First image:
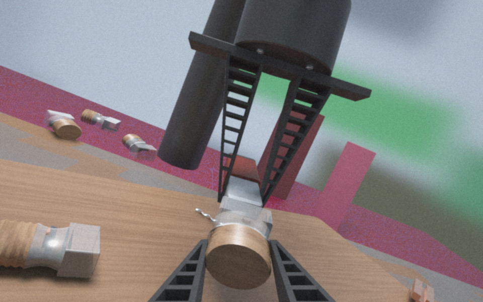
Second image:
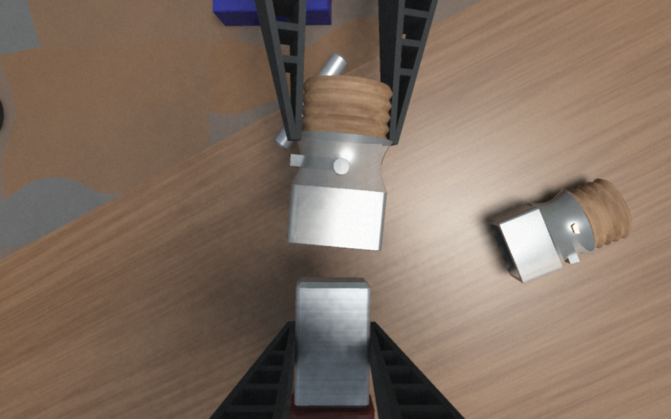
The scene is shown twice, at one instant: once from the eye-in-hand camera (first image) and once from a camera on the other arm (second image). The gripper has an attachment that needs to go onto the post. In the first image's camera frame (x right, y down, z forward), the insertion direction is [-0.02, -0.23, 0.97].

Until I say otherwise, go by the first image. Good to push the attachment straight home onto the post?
Not yet. Tilt the attachment's back end 4° right and 3° to the far side, pivoting on its leading end. Then push it straight on.

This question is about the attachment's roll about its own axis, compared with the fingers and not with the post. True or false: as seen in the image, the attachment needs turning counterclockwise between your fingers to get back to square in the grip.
True

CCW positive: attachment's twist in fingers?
-17°
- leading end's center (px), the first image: (242, 216)
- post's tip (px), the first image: (242, 208)
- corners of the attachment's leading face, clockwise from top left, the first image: (223, 195), (271, 210), (261, 237), (214, 222)
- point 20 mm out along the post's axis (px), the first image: (243, 223)
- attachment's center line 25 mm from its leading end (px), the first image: (240, 236)
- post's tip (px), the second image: (333, 279)
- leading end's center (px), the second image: (333, 243)
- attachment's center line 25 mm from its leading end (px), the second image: (340, 168)
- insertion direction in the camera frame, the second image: [-0.01, 1.00, 0.02]
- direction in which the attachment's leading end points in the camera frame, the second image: [-0.09, 1.00, 0.03]
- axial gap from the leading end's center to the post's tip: 12 mm
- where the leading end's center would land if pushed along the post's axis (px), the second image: (333, 279)
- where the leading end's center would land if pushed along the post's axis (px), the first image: (242, 208)
